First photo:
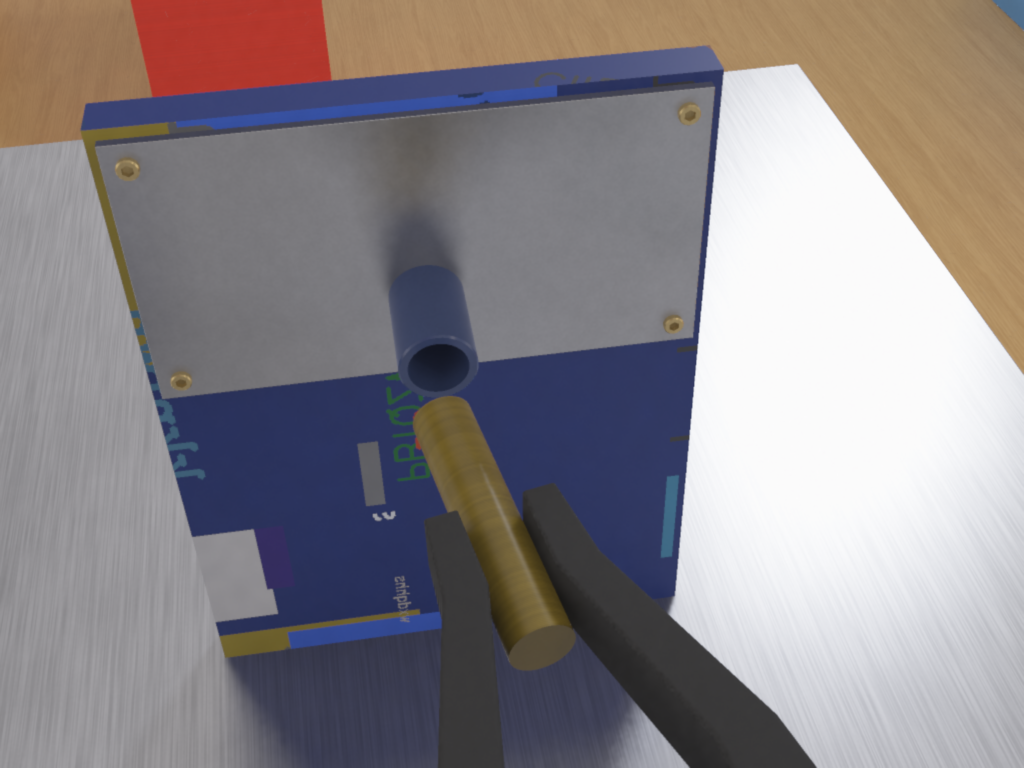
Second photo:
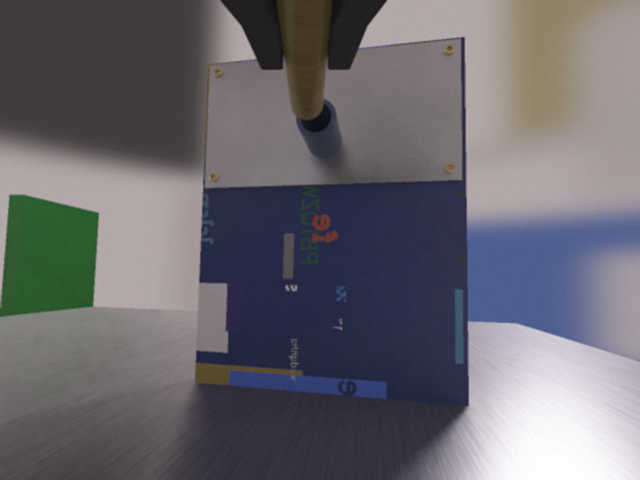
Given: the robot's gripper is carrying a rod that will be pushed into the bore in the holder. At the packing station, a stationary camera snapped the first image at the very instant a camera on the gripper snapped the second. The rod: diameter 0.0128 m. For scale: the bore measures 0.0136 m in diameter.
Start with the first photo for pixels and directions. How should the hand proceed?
Swing the rod's tail end 10 deg left and 5 deg towards the camera, pivoting on its tip. Shift the rod 1.1 mm right and 1.5 mm towards the camera. Then slide it straight in.
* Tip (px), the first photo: [442, 418]
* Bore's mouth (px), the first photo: [438, 368]
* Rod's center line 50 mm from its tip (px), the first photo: [522, 603]
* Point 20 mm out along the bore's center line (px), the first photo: [449, 429]
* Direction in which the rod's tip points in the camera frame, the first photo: [-0.33, -0.66, 0.67]
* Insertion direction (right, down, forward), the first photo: [-0.15, -0.65, 0.75]
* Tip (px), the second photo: [306, 103]
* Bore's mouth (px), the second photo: [315, 117]
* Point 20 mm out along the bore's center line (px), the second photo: [306, 91]
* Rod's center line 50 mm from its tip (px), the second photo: [304, 7]
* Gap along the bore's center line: 14.6 mm
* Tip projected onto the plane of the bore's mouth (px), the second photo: [313, 120]
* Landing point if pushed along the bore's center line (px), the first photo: [434, 374]
